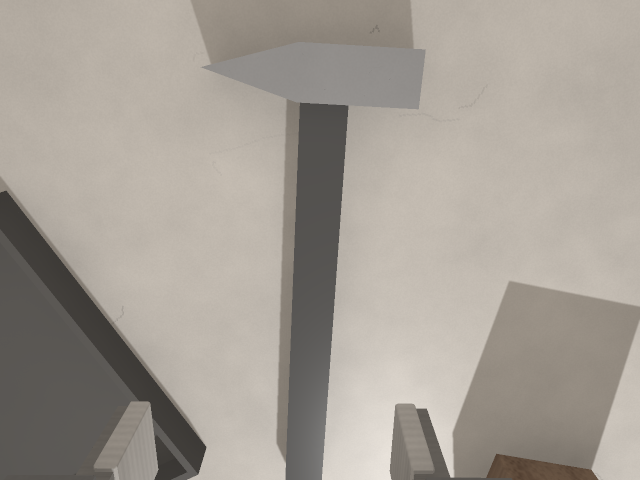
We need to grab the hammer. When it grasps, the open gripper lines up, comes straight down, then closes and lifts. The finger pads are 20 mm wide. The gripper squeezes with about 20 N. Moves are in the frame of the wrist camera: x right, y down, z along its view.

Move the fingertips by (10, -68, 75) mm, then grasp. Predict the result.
It's held firmly, and lifts cleanly.

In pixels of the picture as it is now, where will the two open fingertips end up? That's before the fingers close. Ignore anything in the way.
(240, 204) and (388, 206)
